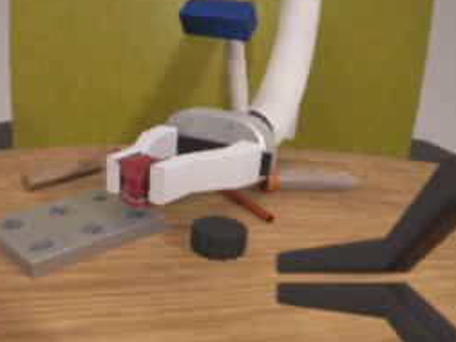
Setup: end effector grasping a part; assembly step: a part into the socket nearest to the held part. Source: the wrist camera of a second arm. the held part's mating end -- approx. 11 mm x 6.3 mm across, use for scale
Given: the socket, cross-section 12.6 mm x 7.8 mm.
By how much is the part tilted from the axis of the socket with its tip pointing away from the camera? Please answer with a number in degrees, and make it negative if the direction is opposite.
0
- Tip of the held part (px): [140, 208]
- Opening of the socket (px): [135, 214]
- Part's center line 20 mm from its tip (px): [140, 177]
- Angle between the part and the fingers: 90°
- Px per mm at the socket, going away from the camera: 0.6
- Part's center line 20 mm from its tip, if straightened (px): [140, 177]
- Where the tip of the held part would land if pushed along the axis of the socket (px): [140, 216]
